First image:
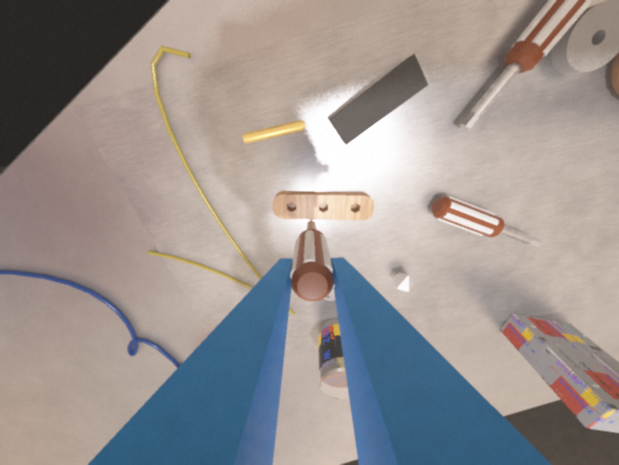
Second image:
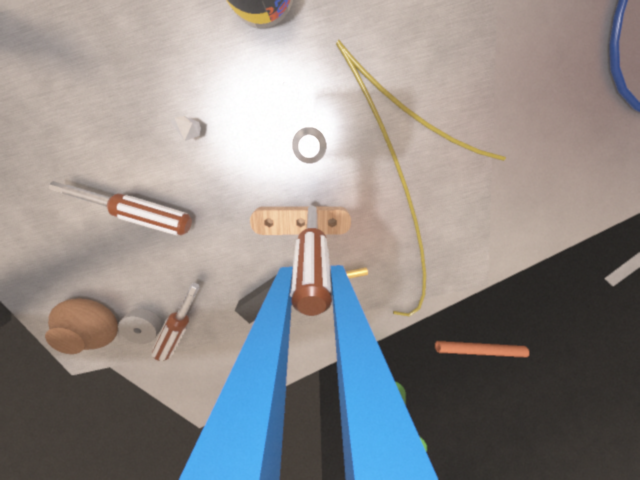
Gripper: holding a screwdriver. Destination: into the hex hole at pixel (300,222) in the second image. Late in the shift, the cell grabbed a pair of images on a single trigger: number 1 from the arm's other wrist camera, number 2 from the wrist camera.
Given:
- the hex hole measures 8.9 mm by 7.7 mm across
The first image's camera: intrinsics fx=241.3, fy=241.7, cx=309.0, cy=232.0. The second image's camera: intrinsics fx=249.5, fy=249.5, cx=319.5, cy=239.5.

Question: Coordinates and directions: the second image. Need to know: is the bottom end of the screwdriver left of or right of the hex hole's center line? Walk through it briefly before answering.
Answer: Tip at (312, 209), hex hole at (300, 222)
Gap along the axis ≈ 4.9 mm
Pushed straight in, it lands at (312, 207)
Its miss has a component of 10.6 px right
Scale that way ≈ 1.16 px/mm
Offset = 10.6 / 1.16 = 9.1 mm
So: Right
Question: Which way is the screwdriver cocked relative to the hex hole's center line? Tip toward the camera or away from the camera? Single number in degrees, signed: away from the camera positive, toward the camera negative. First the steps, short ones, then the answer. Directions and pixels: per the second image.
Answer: Tip at (312, 209)
50 mm back along its center line: (312, 242)
If it were straight, that would be at (312, 232)
The difference has a component of 10.3 px away from the camera
At about 1.4 px/mm, that's 10.3 / 1.4 = 7.4 mm
Its rear end leans asin(7.4 / 50) = 9° that way, so its tip points toward the camera
So: -9
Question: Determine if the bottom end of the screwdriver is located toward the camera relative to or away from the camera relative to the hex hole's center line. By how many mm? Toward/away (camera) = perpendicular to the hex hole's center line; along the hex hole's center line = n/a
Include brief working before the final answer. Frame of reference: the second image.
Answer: The second image: tip at (312, 209), hex hole at (300, 222)
The first image: tip at (311, 224), hex hole at (323, 207)
Let g be the gap along the axis, d the offset away from the second image's camera, and s the offset to the right in the second image
s ≈ 9.1 mm
In the second image it looks -12.2 mm out along the axis: 0.34 g + 0.94 d - 0.06 s = -12.2
In the first image it looks 12.7 mm out along the axis: 0.34 g - 0.91 d - 0.22 s = 12.7
Solving: g = 5.1 mm, d = -14.2 mm
So: 14.2 mm toward
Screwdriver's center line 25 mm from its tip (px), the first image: (311, 232)
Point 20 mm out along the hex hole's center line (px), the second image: (299, 231)
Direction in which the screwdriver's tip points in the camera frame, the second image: [-0.02, -0.54, 0.84]
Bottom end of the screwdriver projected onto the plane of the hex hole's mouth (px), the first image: (311, 221)
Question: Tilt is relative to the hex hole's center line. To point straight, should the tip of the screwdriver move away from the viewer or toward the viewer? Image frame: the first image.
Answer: toward
